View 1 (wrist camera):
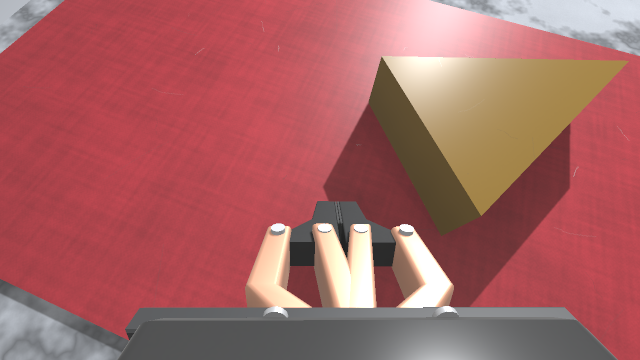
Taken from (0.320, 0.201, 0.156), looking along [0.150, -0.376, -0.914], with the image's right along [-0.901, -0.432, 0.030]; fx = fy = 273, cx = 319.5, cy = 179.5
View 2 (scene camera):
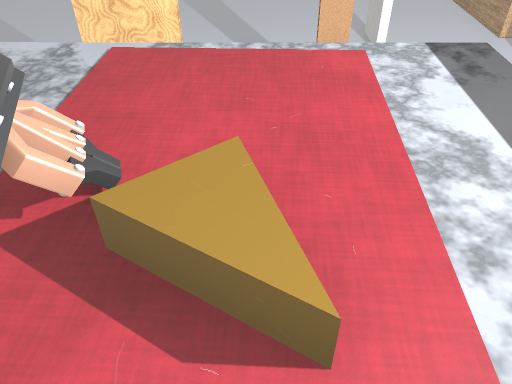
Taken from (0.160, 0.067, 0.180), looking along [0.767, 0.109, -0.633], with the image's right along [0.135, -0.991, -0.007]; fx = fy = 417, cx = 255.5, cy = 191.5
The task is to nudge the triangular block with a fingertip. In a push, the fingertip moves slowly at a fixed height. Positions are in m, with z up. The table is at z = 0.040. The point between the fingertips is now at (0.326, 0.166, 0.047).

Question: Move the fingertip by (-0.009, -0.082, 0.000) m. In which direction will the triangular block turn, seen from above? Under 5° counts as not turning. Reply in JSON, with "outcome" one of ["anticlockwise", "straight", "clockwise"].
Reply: {"outcome": "clockwise"}

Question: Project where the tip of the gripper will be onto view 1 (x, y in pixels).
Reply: (415, 83)

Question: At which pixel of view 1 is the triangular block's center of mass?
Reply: (479, 123)

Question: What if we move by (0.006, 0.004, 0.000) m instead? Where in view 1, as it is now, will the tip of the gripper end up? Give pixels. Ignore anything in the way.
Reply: (318, 213)
